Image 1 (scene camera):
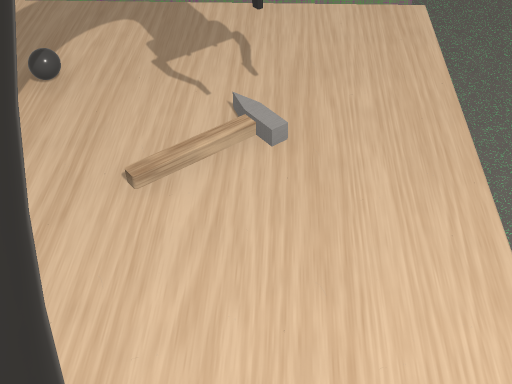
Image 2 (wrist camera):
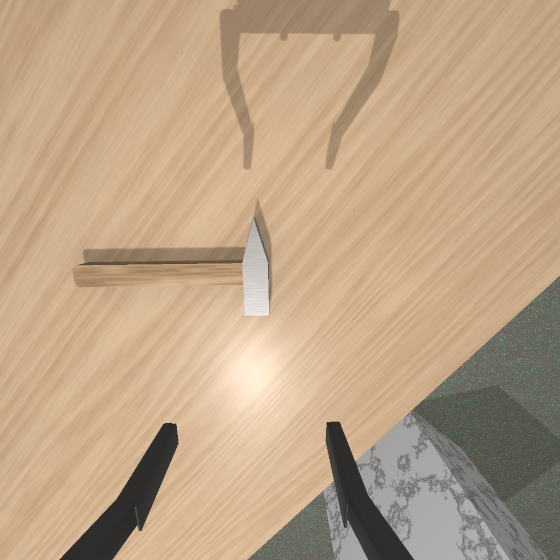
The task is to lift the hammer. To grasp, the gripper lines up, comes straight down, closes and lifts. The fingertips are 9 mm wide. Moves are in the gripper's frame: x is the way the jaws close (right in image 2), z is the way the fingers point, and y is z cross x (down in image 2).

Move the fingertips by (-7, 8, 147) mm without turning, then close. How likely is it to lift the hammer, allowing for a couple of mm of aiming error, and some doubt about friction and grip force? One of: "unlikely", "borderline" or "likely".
likely

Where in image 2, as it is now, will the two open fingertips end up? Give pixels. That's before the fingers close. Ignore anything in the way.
(228, 312) and (290, 312)

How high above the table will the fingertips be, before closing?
11 mm
